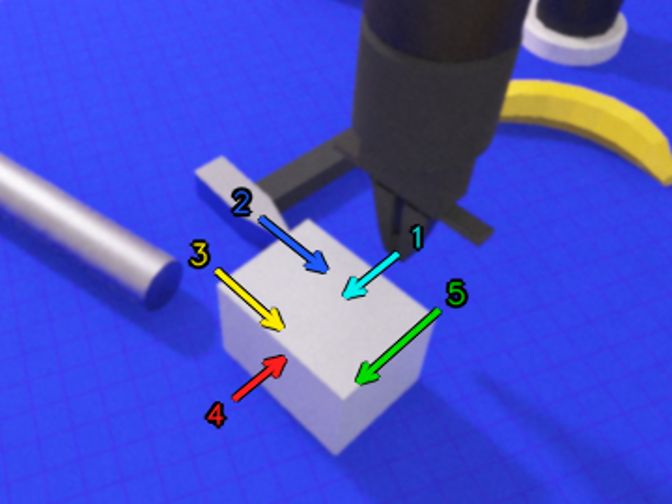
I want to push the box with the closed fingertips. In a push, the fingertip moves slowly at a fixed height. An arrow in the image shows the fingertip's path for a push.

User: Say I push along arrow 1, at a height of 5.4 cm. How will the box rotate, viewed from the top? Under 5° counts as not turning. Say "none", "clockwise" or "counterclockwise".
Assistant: none

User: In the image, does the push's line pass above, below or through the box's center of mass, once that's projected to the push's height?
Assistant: Through it

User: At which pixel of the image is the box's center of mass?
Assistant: [321, 334]
